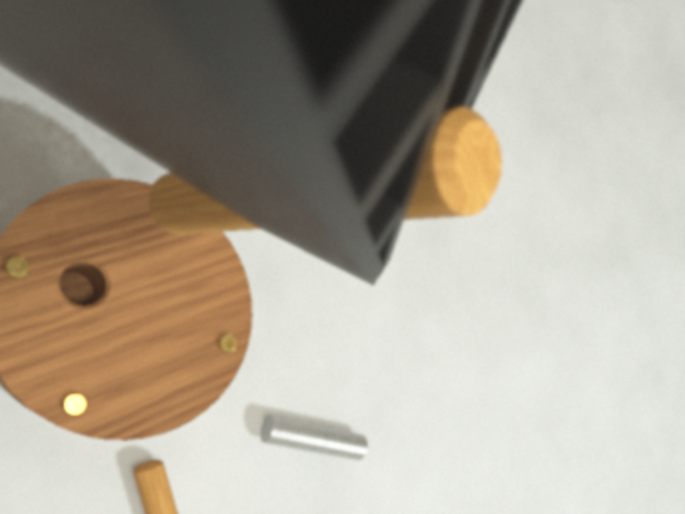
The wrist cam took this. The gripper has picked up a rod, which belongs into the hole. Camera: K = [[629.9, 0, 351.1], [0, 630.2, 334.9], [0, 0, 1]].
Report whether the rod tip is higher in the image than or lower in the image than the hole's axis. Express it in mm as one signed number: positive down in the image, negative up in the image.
-5.8
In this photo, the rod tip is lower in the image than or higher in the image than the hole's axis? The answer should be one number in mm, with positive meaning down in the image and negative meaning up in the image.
-5.8
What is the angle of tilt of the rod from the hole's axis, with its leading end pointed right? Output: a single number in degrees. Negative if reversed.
-10.8
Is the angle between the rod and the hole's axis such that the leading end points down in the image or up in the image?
Up
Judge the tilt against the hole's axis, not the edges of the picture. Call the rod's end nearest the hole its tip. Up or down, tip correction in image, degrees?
Down 7.3°
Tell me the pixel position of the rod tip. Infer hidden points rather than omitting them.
(173, 204)
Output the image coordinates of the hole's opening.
(83, 283)
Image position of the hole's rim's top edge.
(84, 261)
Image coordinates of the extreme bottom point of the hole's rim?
(83, 305)
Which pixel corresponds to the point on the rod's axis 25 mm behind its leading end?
(245, 194)
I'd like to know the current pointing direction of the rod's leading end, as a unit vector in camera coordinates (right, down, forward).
[-0.67, -0.09, 0.74]
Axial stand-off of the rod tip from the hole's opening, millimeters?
Hard to tell when looking along the axis: probably 71 to 92 mm. A look from the side would help.
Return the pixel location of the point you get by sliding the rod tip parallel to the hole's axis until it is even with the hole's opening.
(95, 265)
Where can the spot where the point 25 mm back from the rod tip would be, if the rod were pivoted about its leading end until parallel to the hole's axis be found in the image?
(219, 169)
